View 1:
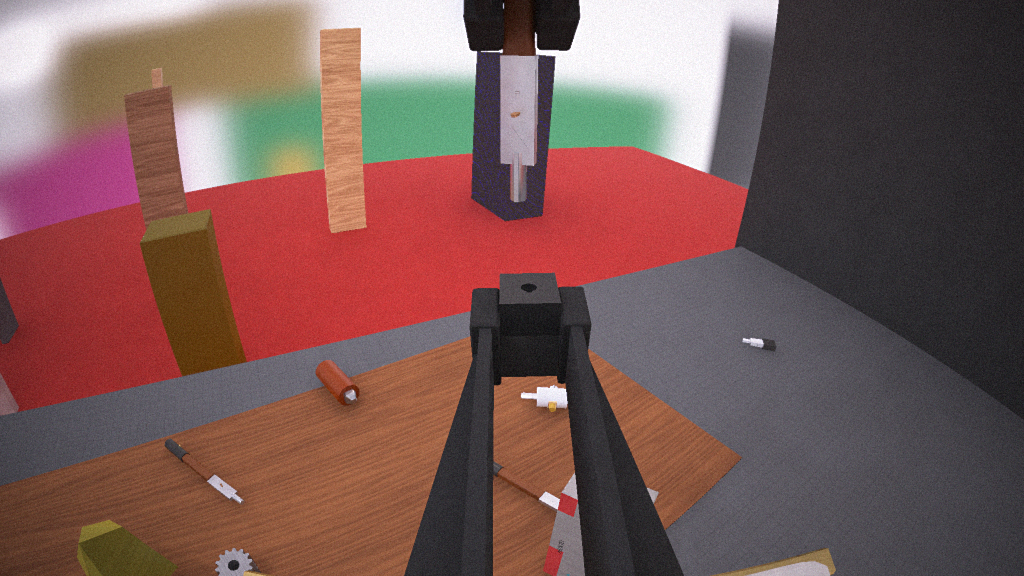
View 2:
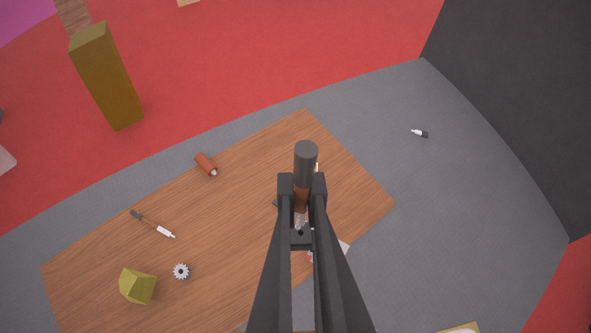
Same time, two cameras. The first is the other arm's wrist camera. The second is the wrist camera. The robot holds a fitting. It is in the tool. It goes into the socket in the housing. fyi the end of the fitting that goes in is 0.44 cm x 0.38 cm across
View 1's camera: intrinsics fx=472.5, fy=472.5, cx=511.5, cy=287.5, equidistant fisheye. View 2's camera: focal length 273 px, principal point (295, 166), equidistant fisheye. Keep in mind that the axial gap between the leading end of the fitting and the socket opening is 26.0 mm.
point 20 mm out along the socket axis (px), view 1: (529, 217)

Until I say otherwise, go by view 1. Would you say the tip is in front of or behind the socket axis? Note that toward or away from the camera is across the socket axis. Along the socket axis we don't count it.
in front
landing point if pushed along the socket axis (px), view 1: (519, 294)
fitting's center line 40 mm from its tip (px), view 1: (519, 29)
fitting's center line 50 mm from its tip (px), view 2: (301, 196)
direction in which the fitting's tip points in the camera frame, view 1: [0.00, 0.87, 0.49]
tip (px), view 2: (297, 226)
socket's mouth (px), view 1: (528, 287)
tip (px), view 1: (518, 199)
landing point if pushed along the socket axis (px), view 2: (297, 237)

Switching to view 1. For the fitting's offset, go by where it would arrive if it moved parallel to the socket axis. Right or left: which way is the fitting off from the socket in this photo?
It's off to the left.

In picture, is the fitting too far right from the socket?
No
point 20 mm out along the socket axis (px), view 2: (301, 224)

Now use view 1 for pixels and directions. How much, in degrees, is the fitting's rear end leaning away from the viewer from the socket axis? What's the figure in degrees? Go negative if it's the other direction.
-1
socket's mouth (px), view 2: (300, 232)
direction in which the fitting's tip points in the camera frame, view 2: [-0.02, 0.49, 0.87]

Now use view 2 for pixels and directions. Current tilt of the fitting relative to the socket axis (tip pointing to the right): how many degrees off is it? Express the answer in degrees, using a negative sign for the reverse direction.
-1
